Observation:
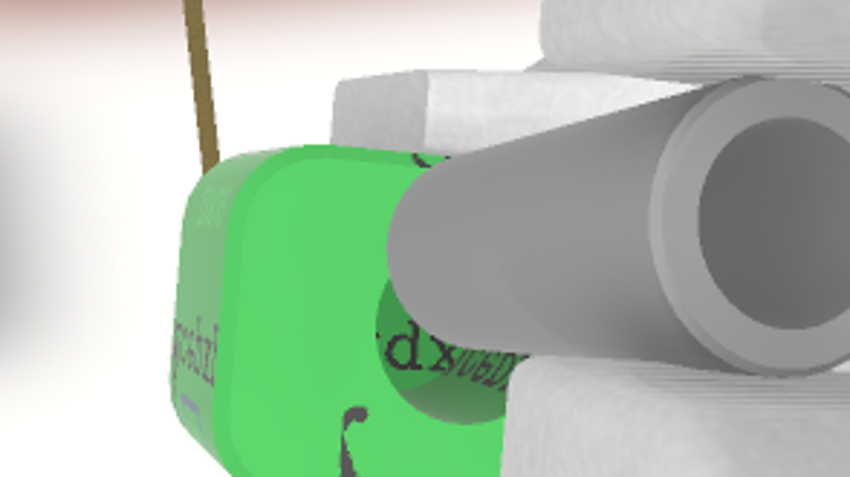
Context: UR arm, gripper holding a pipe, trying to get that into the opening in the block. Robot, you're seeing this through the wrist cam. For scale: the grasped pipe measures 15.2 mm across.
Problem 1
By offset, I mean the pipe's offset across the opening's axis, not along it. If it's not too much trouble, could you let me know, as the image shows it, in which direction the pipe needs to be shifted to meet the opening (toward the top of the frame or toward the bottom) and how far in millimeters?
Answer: Toward the bottom of the frame, 6 mm
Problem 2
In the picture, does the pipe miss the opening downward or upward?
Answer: It misses upward in the picture.
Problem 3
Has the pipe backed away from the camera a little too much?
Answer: No
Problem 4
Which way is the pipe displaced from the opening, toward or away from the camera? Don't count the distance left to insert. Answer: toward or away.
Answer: toward
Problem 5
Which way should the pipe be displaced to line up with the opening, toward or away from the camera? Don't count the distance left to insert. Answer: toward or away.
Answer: away
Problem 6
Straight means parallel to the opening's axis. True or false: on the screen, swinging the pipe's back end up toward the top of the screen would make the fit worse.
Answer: True
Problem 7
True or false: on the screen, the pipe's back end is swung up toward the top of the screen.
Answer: True
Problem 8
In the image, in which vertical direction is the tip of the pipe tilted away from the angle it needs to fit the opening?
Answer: Down
